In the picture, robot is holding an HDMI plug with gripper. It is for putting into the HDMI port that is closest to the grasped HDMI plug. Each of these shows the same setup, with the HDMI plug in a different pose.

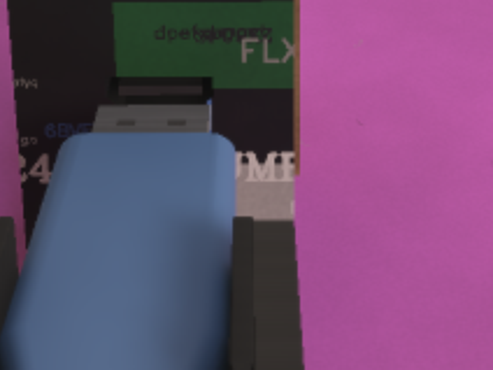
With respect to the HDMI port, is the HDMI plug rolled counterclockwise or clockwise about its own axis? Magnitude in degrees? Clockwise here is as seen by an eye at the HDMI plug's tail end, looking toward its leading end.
0.0°
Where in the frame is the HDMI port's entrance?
(159, 93)
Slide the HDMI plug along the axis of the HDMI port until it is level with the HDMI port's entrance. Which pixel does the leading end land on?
(159, 93)

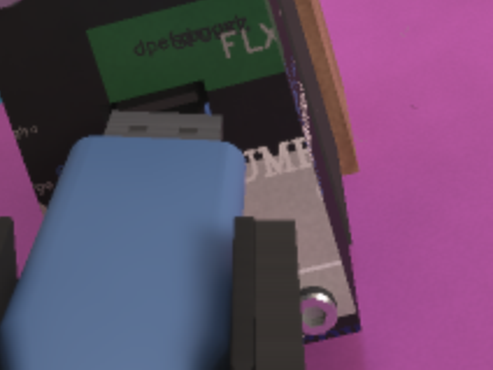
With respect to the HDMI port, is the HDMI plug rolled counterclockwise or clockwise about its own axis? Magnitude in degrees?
Clockwise, 16.4°
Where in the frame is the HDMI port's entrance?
(156, 109)
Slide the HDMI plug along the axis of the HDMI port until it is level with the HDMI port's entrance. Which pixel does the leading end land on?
(170, 107)

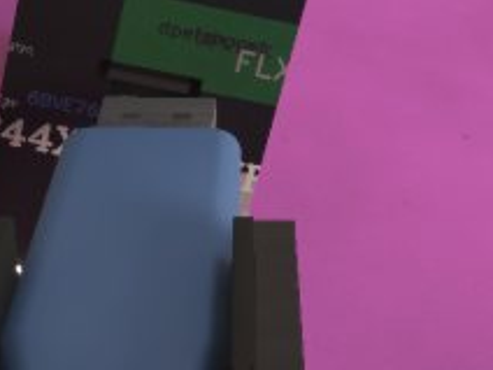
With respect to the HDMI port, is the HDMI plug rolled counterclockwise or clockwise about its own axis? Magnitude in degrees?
Counterclockwise, 14.0°
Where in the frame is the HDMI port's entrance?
(148, 84)
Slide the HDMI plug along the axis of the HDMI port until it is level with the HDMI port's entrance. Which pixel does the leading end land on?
(165, 72)

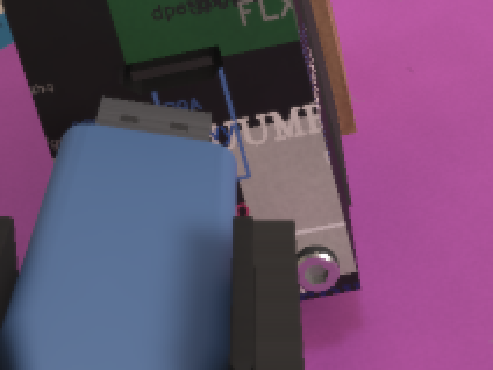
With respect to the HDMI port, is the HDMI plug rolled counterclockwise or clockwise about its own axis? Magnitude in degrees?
Clockwise, 22.8°
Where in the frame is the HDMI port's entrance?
(171, 71)
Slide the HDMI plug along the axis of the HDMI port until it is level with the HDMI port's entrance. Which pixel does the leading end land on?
(160, 83)

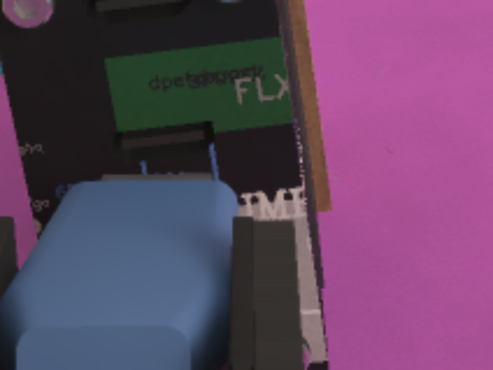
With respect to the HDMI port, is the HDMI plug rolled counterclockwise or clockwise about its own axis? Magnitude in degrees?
Clockwise, 6.8°
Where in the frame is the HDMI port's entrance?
(162, 143)
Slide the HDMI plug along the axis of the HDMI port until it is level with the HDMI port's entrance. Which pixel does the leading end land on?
(163, 159)
